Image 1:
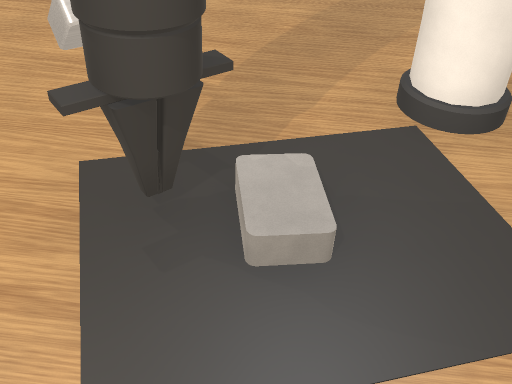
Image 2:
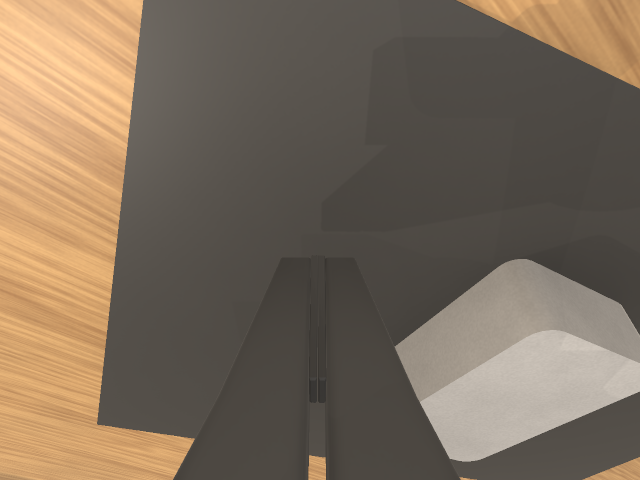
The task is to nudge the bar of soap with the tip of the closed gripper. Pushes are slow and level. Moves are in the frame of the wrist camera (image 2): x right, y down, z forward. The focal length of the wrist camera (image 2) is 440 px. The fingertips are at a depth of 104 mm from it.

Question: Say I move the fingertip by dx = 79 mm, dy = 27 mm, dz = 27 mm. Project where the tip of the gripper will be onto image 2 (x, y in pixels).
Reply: [585, 353]

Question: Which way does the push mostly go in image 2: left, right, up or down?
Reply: right

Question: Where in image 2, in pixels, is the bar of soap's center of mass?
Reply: [489, 376]

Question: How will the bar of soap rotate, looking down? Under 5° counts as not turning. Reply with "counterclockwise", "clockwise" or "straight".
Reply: clockwise
